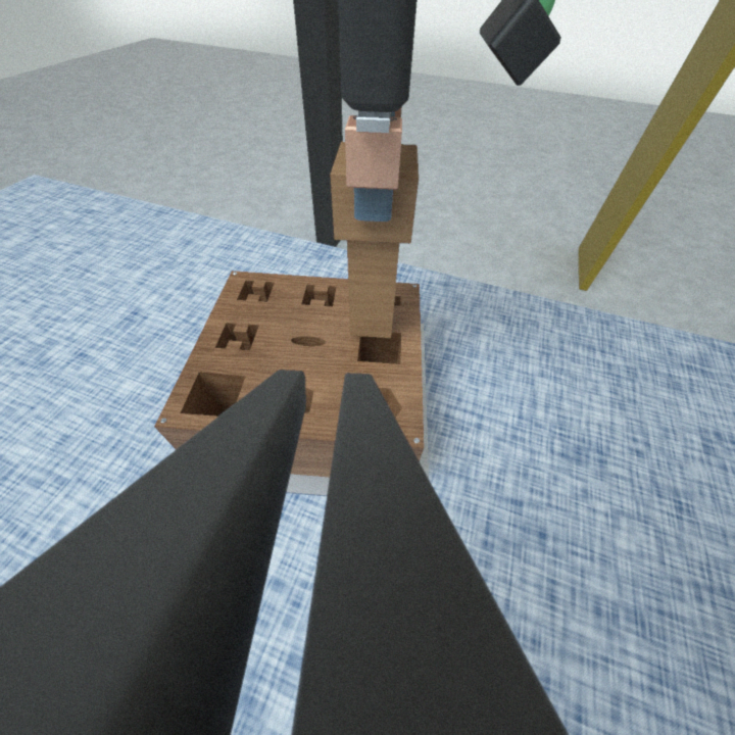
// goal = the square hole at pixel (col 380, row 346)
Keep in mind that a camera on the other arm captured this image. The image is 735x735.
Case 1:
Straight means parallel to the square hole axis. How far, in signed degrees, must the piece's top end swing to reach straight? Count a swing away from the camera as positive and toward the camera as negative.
-2°

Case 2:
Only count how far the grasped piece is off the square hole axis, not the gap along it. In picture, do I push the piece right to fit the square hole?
Yes

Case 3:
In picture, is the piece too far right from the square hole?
No

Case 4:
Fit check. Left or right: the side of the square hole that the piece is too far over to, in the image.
Left

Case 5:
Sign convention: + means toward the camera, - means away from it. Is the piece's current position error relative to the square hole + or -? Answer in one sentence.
The error is -.
